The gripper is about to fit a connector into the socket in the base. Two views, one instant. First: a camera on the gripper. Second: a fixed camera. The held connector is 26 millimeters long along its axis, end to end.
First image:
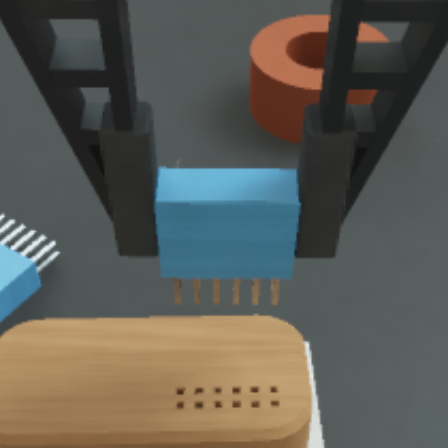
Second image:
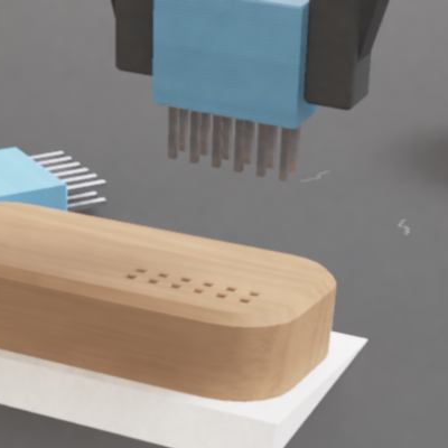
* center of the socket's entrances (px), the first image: (226, 397)
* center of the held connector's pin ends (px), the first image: (226, 294)
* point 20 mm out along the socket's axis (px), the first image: (225, 317)
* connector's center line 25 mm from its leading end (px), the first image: (227, 188)
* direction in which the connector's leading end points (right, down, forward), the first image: [0.00, 0.60, 0.80]
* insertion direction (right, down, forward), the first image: [0.01, 0.71, 0.70]
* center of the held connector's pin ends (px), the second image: (232, 164)
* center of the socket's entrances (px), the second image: (190, 285)
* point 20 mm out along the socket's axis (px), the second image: (201, 146)
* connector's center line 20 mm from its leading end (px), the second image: (237, 30)
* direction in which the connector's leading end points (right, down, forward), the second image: [-0.01, 0.90, 0.44]
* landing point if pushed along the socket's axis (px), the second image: (224, 265)
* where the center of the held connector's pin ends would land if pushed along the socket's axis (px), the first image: (227, 353)

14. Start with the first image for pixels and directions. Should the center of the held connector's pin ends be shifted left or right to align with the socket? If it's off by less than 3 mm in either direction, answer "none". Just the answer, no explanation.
none

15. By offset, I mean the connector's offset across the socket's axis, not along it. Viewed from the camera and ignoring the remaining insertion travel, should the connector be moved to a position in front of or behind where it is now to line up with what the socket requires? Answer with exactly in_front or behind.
in_front

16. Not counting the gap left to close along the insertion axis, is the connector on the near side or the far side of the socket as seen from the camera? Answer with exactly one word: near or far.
far

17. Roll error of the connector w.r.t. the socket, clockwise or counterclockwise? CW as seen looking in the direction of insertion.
clockwise

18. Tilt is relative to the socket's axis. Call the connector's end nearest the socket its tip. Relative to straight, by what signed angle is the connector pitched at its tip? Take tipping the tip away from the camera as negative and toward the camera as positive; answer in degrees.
-9°

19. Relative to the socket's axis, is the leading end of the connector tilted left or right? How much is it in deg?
left, 1°

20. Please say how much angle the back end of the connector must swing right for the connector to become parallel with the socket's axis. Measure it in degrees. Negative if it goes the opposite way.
-1

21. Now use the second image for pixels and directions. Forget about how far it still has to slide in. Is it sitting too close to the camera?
No

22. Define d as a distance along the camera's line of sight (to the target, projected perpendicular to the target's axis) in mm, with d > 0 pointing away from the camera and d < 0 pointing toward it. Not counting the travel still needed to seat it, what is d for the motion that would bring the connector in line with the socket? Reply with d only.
-10.5

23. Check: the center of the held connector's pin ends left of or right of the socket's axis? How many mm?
right, 4.5 mm

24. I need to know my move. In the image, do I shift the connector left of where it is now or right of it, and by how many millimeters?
Left of it, 4.5 mm
